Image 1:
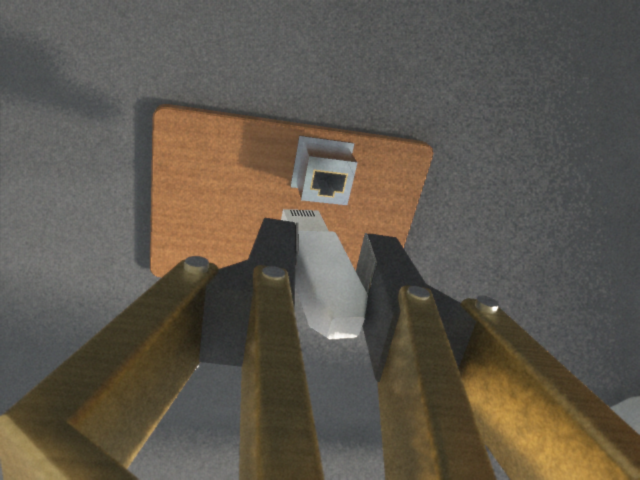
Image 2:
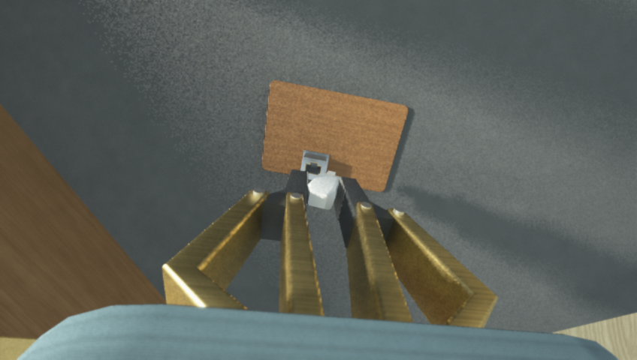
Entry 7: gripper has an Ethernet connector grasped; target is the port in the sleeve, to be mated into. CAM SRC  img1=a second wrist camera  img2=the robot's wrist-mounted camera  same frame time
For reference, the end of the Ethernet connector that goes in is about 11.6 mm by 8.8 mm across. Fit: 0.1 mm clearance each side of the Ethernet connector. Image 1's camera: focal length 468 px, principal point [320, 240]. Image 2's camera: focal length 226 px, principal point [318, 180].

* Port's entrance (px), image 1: [329, 181]
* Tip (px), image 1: [298, 218]
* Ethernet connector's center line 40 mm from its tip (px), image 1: [335, 304]
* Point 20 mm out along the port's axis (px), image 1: [339, 205]
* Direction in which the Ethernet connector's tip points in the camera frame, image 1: [-0.27, -0.58, 0.77]
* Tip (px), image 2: [330, 179]
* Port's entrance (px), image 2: [312, 169]
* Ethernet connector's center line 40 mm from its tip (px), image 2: [320, 195]
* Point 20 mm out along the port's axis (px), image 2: [310, 177]
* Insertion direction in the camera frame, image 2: [0.06, -0.32, 0.95]
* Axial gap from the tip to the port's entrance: 26 mm
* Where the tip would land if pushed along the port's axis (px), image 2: [330, 168]
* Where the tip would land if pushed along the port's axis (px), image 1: [290, 185]

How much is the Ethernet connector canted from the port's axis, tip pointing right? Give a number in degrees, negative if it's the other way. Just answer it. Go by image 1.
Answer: -5

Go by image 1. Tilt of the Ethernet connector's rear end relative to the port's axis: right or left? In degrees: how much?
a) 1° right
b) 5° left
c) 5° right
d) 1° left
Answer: c

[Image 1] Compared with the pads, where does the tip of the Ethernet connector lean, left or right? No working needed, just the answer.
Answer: Left

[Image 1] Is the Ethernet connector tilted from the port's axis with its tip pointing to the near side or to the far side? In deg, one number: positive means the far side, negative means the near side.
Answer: -8

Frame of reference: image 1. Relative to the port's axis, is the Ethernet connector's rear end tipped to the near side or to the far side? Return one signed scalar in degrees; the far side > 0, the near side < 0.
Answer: 8
